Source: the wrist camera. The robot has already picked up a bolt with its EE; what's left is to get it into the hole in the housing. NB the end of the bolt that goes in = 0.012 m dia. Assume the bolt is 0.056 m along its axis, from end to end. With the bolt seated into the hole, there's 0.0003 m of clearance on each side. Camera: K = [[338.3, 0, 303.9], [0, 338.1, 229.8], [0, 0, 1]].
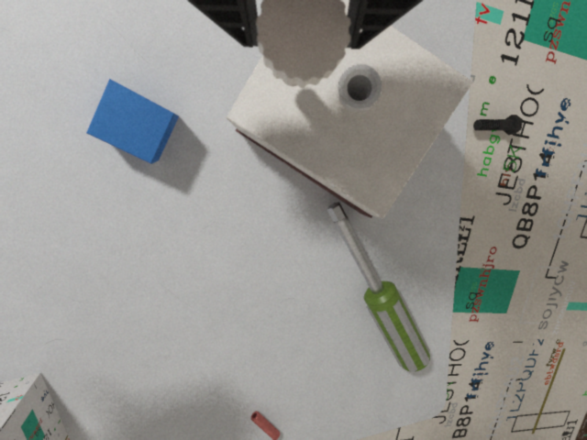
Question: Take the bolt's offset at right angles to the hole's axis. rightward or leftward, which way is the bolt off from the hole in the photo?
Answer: leftward
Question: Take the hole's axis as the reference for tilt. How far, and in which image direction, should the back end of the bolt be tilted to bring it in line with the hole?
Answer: 6.8° to the left
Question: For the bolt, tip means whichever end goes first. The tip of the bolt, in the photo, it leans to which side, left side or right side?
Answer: left
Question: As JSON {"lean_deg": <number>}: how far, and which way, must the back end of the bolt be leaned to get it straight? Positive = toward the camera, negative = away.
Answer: {"lean_deg": -5.4}
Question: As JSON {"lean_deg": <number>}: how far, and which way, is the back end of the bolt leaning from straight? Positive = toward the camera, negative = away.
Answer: {"lean_deg": 5.4}
